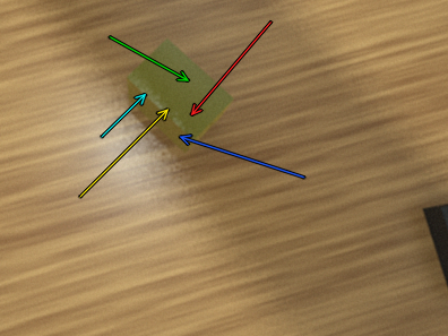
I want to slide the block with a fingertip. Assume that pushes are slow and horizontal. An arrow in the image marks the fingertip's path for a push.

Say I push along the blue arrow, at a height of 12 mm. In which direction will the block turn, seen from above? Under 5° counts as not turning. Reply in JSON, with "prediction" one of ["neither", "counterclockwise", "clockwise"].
{"prediction": "clockwise"}
